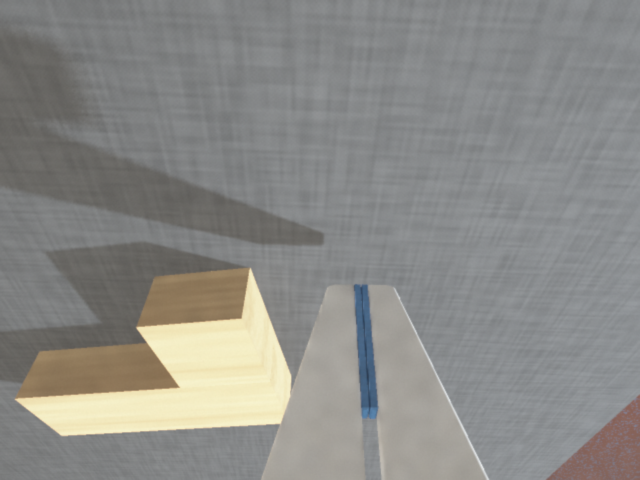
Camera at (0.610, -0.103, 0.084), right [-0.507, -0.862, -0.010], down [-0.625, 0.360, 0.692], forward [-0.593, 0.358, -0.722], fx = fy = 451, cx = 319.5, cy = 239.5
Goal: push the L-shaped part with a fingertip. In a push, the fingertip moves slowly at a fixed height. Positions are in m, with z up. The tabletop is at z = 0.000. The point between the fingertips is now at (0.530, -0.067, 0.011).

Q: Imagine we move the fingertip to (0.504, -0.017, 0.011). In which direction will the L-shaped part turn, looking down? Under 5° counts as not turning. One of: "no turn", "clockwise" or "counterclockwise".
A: clockwise

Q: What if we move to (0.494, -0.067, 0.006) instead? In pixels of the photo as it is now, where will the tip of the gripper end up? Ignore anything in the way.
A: (413, 341)

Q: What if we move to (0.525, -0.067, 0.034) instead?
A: (376, 382)

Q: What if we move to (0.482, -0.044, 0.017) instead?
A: (363, 411)
